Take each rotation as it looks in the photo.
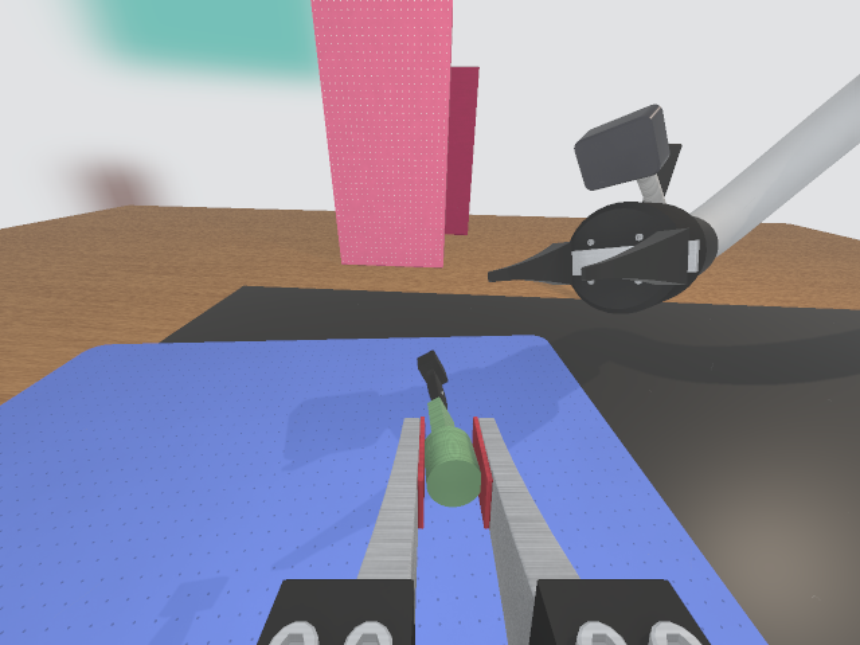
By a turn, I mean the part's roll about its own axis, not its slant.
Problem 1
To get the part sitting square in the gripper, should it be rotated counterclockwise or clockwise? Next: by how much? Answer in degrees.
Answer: clockwise, 27.6 deg
